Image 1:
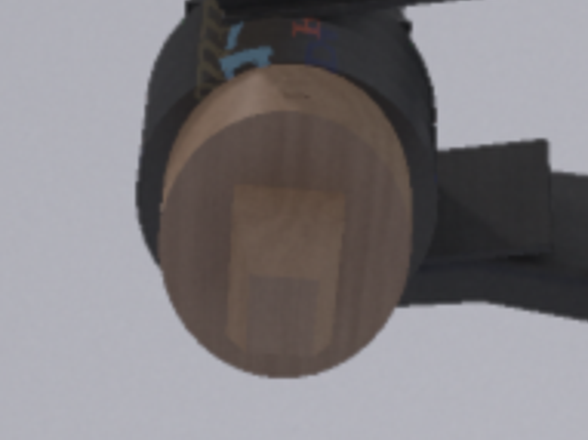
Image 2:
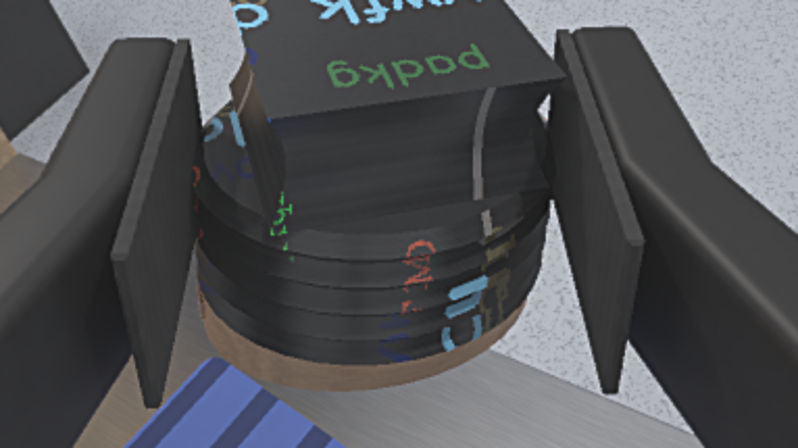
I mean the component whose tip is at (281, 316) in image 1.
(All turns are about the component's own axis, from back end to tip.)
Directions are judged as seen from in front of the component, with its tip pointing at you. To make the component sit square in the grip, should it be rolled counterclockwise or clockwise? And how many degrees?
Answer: counterclockwise, 15°
